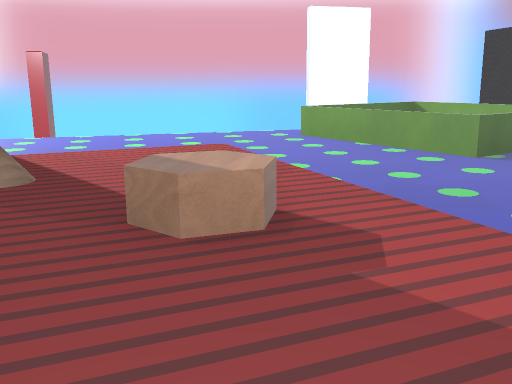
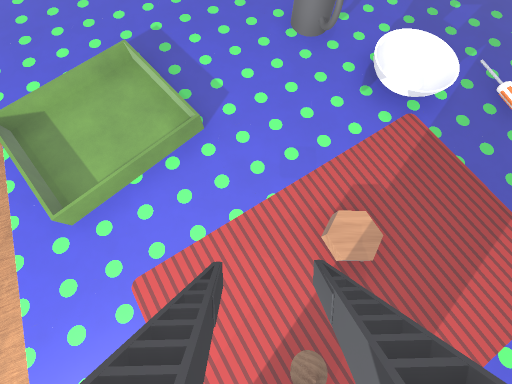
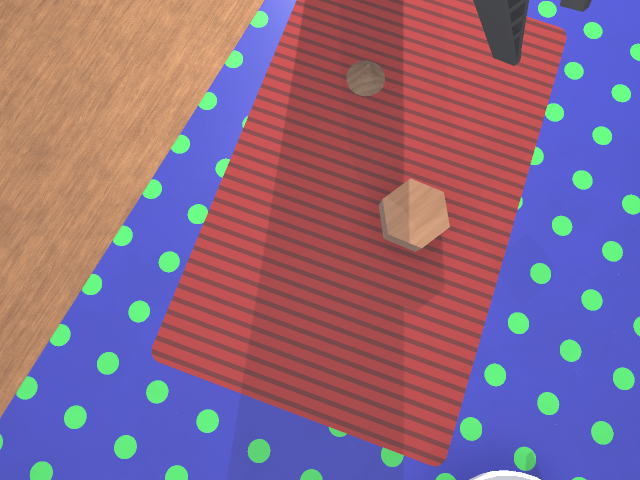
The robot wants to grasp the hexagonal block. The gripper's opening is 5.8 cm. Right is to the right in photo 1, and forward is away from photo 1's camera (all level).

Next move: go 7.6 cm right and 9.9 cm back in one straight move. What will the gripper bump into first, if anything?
Nothing
